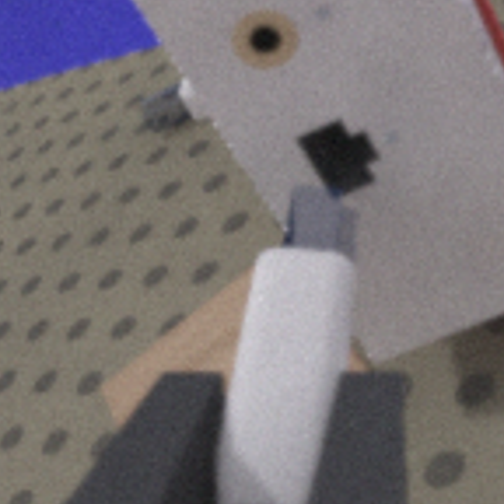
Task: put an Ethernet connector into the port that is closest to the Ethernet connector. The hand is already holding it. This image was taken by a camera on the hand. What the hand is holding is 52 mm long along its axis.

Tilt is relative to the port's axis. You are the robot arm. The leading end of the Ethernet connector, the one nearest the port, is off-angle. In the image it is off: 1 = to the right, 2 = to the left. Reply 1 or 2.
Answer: 1
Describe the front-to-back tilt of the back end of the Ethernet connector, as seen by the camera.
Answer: Leaning away from the camera
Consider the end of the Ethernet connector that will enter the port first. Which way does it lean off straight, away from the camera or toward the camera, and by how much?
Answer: Toward the camera, 3°
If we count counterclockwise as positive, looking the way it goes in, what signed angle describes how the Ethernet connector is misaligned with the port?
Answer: -29°
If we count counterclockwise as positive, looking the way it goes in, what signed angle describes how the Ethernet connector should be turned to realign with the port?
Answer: 29°
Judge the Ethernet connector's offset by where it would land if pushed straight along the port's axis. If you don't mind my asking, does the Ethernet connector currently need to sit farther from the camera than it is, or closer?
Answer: closer
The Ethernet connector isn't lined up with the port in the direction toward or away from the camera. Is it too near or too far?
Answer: Too far
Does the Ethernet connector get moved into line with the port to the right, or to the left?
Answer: right
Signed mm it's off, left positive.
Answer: 3 mm
